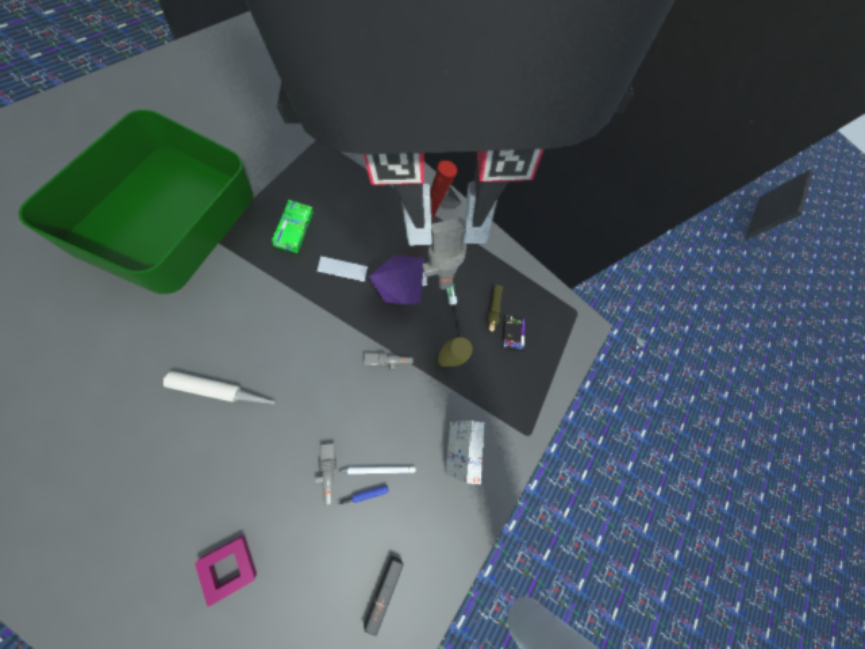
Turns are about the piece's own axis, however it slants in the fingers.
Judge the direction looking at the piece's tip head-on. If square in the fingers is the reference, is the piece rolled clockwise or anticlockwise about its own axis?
clockwise
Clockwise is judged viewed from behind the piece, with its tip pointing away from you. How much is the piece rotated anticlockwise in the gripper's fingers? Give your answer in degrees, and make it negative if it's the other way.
14
